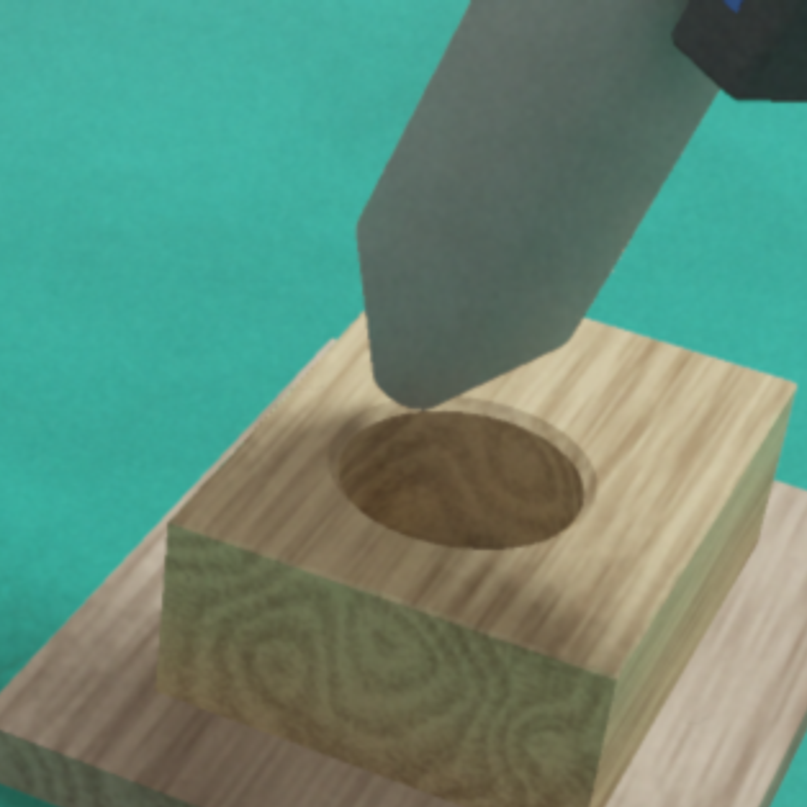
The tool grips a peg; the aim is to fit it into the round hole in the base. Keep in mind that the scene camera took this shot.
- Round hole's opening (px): [462, 469]
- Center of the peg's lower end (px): [405, 386]
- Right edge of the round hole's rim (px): [586, 486]
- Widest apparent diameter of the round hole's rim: 248 px
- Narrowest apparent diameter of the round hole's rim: 137 px
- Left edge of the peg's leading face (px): [372, 372]
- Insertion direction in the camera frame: [-0.08, 0.79, 0.61]
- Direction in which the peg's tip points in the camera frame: [-0.39, 0.71, 0.58]
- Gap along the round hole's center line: 6 mm
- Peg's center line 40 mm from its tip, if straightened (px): [453, 30]
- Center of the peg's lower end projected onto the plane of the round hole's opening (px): [398, 438]

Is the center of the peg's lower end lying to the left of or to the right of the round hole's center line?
Left

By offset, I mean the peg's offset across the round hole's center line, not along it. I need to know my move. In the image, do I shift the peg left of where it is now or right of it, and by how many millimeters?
Right of it, 7 mm

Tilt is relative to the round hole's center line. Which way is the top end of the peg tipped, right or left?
It's tipped right.

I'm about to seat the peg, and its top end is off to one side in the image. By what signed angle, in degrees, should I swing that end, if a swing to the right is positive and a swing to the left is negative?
-18°

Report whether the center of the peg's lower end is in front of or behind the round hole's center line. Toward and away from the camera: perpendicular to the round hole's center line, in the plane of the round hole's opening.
Behind

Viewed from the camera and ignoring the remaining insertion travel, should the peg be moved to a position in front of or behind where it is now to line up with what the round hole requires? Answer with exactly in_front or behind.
in_front
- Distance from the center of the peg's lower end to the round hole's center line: 8 mm
